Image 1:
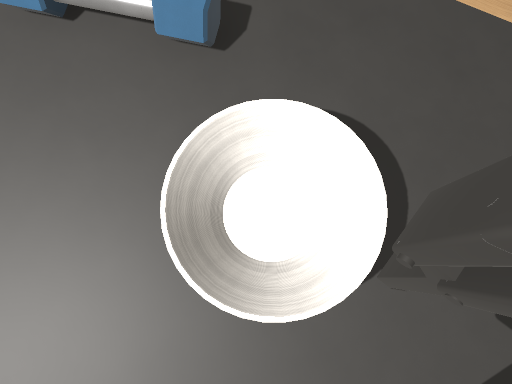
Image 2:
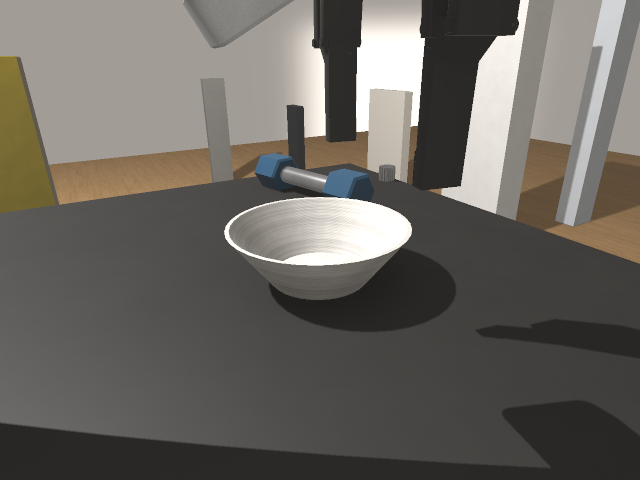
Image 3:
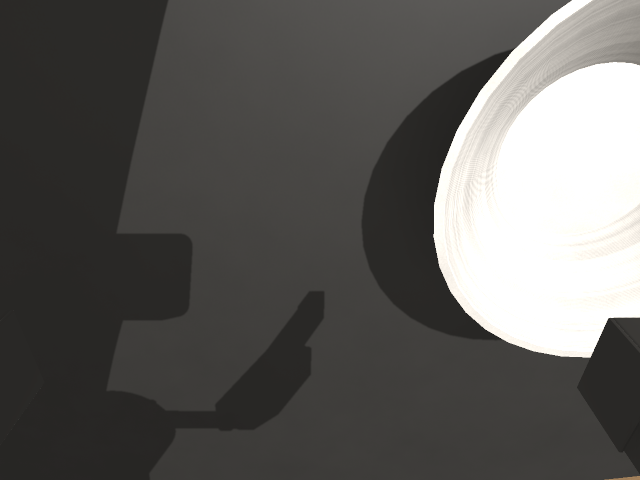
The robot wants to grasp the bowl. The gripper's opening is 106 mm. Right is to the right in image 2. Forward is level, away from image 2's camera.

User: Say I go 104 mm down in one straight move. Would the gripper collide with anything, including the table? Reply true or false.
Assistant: true
